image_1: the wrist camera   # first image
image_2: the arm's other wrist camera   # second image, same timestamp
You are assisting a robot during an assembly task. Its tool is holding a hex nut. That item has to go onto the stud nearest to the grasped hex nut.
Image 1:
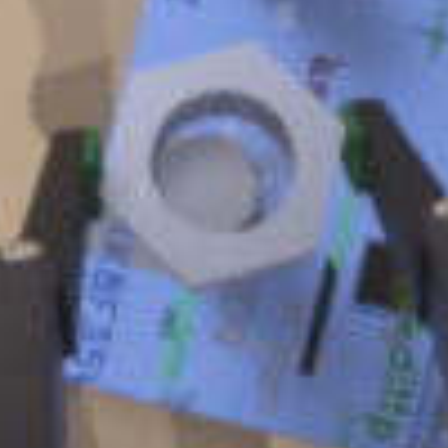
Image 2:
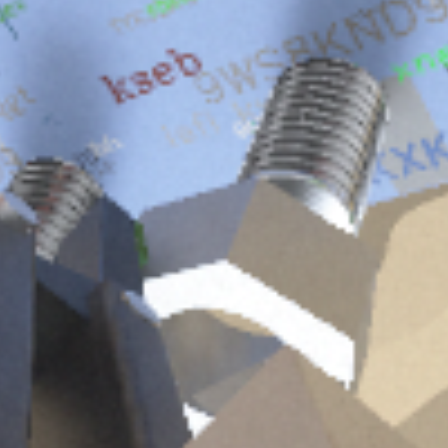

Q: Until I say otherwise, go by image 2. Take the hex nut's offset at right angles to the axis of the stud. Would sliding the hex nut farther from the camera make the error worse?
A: No
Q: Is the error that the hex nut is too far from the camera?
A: No
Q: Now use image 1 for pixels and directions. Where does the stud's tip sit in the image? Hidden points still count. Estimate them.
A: [203, 188]
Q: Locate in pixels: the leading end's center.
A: [222, 181]
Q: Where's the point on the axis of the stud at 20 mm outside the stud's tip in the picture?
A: [202, 173]
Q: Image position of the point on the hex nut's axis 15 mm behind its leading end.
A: [223, 164]
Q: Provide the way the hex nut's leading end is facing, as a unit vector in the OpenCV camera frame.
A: [0.06, 0.24, 0.97]
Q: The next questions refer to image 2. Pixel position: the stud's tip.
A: [289, 227]
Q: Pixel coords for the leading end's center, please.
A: [256, 280]
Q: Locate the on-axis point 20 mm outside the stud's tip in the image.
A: [260, 317]
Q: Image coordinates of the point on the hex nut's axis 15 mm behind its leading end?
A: [227, 356]
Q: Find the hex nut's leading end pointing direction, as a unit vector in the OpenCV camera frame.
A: [0.35, -0.65, 0.68]
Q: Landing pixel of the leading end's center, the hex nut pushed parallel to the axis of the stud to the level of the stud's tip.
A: [279, 211]
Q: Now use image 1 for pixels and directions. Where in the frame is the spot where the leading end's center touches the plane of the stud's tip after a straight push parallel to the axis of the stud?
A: [221, 192]
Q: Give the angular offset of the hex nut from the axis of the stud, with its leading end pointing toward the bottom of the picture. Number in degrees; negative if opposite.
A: 3
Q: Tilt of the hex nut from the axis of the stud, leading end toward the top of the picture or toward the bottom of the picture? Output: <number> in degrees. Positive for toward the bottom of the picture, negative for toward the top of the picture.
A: 3
